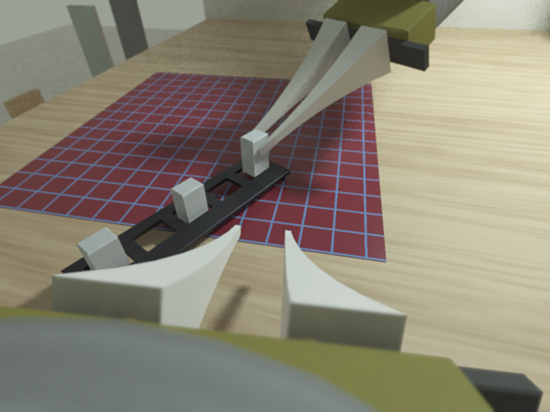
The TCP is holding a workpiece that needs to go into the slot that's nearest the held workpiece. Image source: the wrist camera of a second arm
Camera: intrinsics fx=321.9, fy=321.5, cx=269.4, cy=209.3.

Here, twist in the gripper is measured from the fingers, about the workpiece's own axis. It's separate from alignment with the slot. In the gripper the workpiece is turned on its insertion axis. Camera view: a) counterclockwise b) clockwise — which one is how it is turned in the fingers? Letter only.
a
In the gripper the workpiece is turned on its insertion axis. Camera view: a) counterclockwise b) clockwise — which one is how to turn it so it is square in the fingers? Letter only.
b
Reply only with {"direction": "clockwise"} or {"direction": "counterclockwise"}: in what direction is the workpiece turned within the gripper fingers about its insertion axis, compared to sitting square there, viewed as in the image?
{"direction": "counterclockwise"}
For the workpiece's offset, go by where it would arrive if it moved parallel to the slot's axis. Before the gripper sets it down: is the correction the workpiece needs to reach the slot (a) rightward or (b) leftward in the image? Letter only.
b
